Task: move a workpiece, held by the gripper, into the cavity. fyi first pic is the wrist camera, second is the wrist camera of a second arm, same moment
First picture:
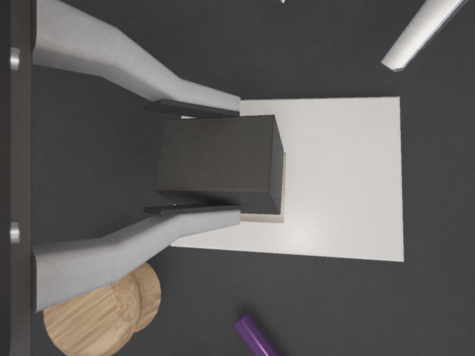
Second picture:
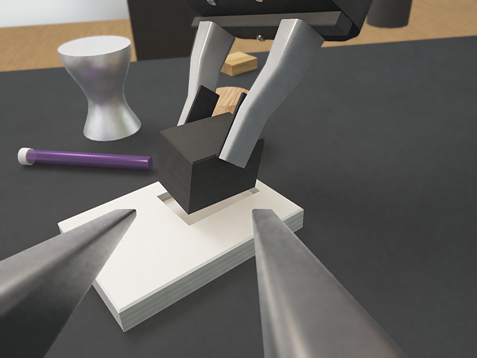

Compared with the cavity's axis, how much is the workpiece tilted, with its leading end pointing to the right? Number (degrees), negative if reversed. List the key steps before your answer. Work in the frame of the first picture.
Leading end at [235, 181]
30 mm back along its center line: [214, 153]
If it were straight, that would be at [218, 168]
The difference has a component of 4.7 px to the left
At about 2.76 px/mm, that's 4.7 / 2.76 = 1.7 mm
Its back end leans asin(1.7 / 30) = 3° that way, so its leading end points to the right
Final answer: 3
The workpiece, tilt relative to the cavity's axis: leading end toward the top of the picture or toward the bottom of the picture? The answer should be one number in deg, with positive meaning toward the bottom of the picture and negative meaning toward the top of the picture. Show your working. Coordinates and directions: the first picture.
Leading end at [235, 181]
30 mm back along its center line: [214, 153]
If it were straight, that would be at [218, 168]
The difference has a component of 15.2 px toward the top of the picture
At about 2.77 px/mm, that's 15.2 / 2.77 = 5.5 mm
Its back end leans asin(5.5 / 30) = 11° that way, so its leading end points toward the bottom of the picture
Final answer: 11
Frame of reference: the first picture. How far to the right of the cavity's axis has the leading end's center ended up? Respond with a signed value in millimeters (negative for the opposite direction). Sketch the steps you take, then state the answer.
Leading end at [235, 181], cavity at [235, 185]
Gap along the axis ≈ 6.3 mm
Pushed straight in, it lands at [237, 183]
Its miss has a component of 2.2 px to the right
Scale that way ≈ 2.16 px/mm
Offset = 2.2 / 2.16 = 1.0 mm
Final answer: 1.0
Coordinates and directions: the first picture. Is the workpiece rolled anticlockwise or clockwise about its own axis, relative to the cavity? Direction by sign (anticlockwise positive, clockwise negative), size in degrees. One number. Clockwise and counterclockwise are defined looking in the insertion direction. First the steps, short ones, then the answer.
Across its leading end, its midline runs from [192, 181] to [280, 182]
Matched to the cavity, that would run from [192, 181] to [280, 182]
So it's rolled about 0°
Final answer: 0
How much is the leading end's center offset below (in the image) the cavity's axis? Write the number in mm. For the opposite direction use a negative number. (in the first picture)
-0.8
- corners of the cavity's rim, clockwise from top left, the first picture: [191, 151], [286, 152], [283, 223], [185, 218]
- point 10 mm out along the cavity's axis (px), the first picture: [231, 182]
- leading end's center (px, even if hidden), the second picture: [207, 185]
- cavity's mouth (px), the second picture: [208, 193]
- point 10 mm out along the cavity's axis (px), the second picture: [207, 177]
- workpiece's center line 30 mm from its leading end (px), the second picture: [212, 137]
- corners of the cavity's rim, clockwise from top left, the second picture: [156, 196], [224, 166], [260, 190], [189, 226]
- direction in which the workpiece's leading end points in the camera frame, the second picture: [-0.13, 0.77, 0.63]
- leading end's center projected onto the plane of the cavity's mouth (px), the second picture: [207, 194]
